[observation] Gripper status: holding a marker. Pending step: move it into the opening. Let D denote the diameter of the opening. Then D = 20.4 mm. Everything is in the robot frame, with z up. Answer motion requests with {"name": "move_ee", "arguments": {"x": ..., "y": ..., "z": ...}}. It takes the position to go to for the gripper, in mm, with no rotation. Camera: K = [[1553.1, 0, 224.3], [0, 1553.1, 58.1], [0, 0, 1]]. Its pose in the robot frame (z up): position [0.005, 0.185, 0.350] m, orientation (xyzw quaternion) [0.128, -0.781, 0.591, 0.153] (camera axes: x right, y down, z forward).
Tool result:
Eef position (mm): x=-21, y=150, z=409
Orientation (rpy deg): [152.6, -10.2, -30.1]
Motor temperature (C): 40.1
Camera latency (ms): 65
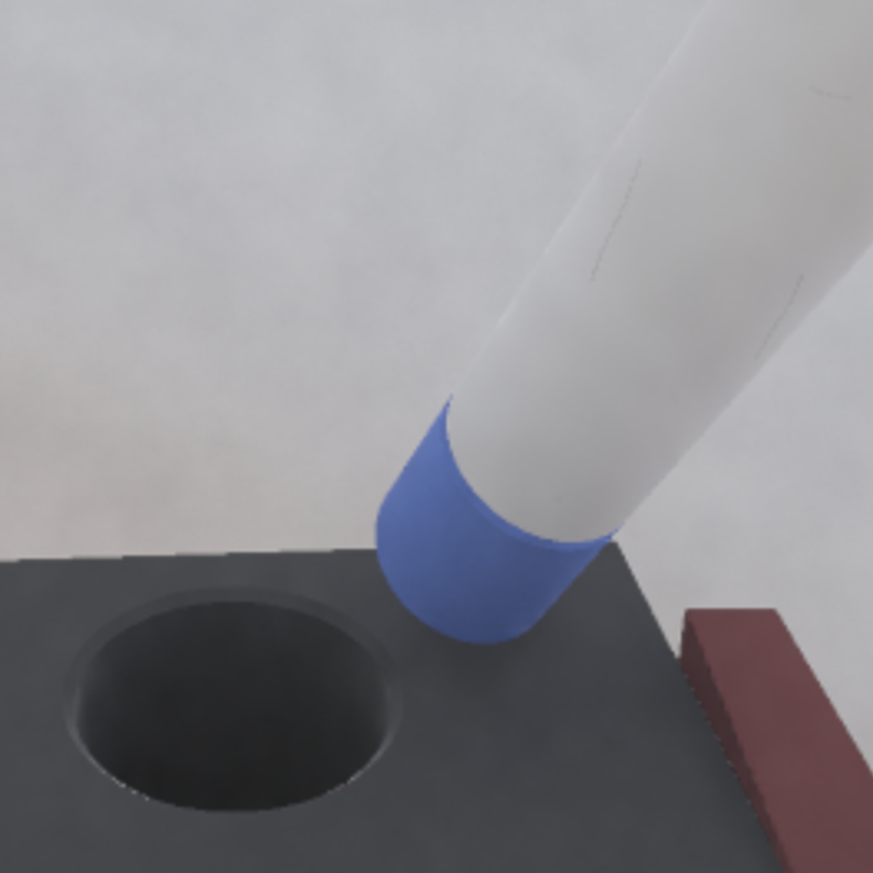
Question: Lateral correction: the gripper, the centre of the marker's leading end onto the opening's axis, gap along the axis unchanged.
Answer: {"name": "move_ee", "arguments": {"x": -7, "y": 157, "z": 403}}
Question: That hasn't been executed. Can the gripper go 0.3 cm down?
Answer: {"name": "move_ee", "arguments": {"x": -21, "y": 150, "z": 406}}
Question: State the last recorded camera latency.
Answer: 65 ms
